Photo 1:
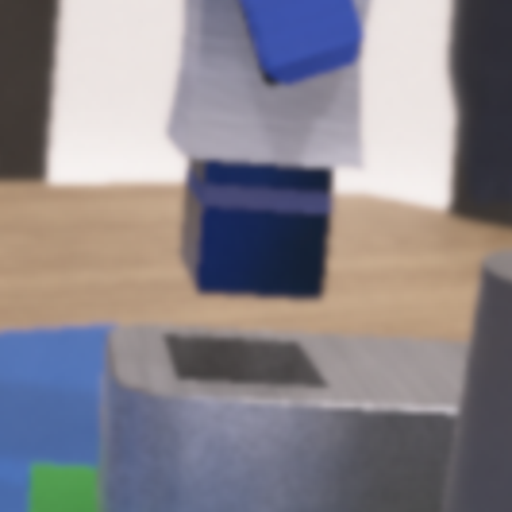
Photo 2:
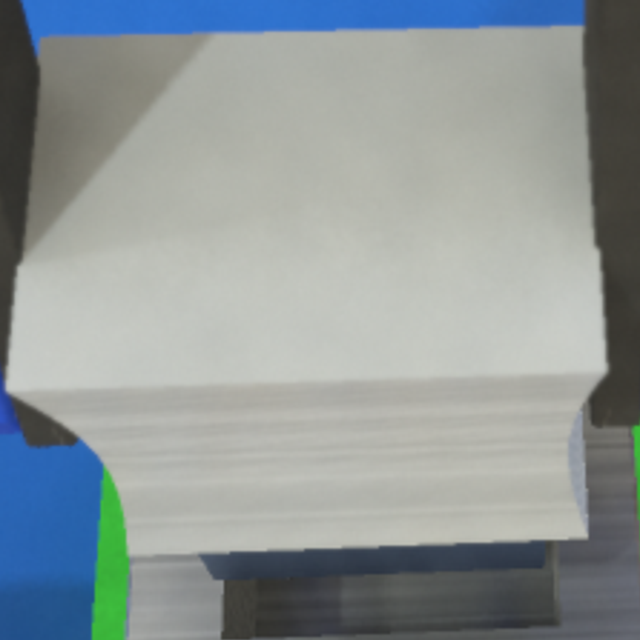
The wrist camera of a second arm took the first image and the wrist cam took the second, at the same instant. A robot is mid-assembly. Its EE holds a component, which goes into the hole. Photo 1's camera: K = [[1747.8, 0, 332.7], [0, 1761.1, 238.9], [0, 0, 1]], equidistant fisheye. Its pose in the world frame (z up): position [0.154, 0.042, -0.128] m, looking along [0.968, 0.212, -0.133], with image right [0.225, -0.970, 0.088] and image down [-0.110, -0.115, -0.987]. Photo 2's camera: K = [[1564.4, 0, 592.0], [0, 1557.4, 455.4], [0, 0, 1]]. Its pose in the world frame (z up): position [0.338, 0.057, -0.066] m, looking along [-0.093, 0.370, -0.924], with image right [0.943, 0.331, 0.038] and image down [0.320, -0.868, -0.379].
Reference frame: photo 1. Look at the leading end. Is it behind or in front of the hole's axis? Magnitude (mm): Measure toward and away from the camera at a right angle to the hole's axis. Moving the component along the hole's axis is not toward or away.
0.0 mm
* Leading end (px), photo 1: [247, 281]
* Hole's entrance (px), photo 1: [241, 359]
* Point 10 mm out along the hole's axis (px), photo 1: [249, 259]
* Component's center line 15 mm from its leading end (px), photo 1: [260, 127]
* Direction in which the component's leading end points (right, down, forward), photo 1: [-0.09, 0.99, 0.13]
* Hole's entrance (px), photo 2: [391, 527]
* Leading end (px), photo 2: [381, 484]
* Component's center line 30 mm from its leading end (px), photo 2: [320, 232]
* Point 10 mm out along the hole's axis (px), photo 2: [378, 471]
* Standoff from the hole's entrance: 7.8 mm
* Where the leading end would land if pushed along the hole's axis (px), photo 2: [391, 527]
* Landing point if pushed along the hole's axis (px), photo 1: [241, 359]
